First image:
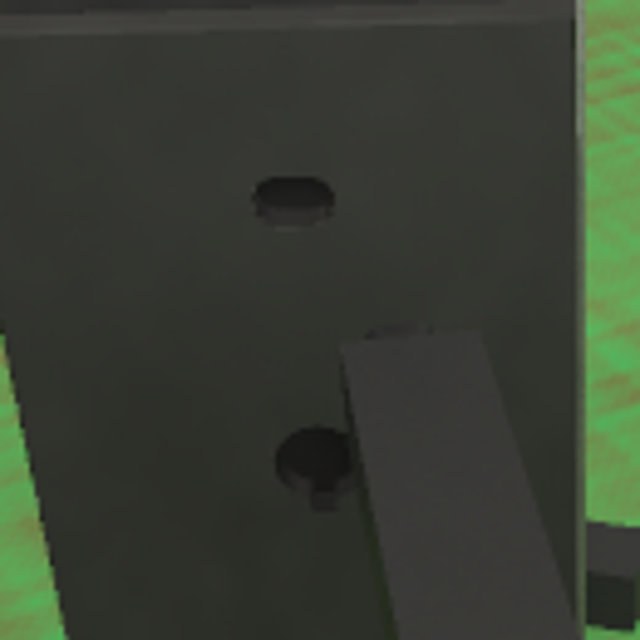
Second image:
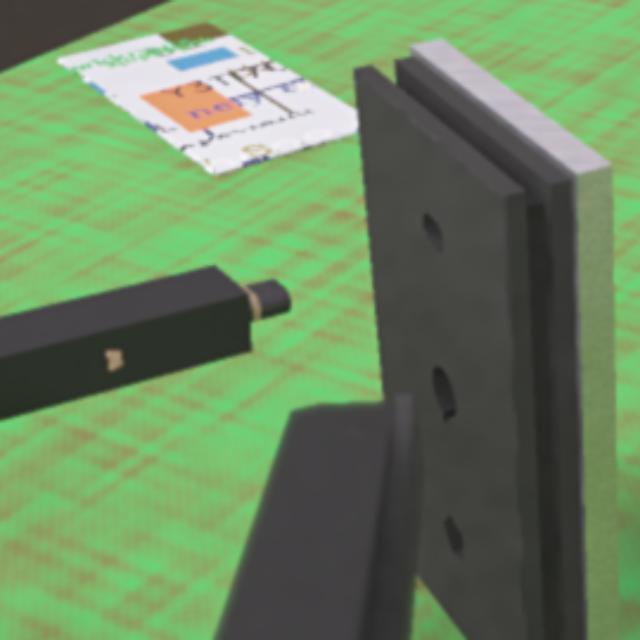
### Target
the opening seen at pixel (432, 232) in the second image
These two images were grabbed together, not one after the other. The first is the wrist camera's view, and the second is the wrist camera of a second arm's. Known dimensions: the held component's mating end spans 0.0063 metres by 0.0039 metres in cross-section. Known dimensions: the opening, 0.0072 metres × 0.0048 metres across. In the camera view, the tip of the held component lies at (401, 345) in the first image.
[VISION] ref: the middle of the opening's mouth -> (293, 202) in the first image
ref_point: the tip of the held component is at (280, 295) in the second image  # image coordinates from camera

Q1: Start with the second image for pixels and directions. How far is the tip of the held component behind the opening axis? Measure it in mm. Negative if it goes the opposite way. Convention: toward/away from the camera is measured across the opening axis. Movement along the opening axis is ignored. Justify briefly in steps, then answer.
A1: The second image: tip at (280, 295), opening at (432, 232)
The first image: tip at (401, 345), opening at (293, 202)
Let g be the gap along the axis, d the offset away from the second image's camera, and s the offset downward in the second image
s ≈ 3.2 mm
In the second image it looks 22.1 mm out along the axis: 0.94 g + 0.34 d = 22.1
In the first image it looks 9.4 mm across the axis (right is positive): -0.76 d + 0.65 s = 9.4
Solving: g = 27.0 mm, d = -9.6 mm
So: -9.6
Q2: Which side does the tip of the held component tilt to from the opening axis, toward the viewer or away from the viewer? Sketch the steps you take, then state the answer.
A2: If it were straight, the held component would be seen about 75° from end-on
It's seen about 66° from end-on
Its back end leans 75 - 66 = 9° toward the viewer, so its tip points away from the viewer
So: Away
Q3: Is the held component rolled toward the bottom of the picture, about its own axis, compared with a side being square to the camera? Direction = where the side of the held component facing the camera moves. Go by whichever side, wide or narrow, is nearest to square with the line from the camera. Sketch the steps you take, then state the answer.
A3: Across its tip, its midline runs from (280, 282) to (281, 308)
Square to the camera, that would run from (277, 281) to (284, 309)
So it's rolled about 30° toward the bottom of the picture
So: Yes
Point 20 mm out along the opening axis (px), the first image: (279, 322)
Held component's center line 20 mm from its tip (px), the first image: (435, 477)
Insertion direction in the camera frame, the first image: [-0.04, -0.62, 0.78]
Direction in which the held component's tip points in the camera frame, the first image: [-0.18, -0.54, 0.82]
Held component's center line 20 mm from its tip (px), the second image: (142, 331)
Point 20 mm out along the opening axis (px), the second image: (305, 265)
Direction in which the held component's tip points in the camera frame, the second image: [0.78, -0.24, 0.58]
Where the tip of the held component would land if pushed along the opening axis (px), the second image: (460, 248)
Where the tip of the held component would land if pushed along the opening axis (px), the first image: (405, 179)
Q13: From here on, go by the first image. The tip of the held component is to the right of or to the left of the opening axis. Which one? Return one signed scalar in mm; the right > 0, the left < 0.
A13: 9.6
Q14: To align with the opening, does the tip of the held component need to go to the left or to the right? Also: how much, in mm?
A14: 9.6 mm left
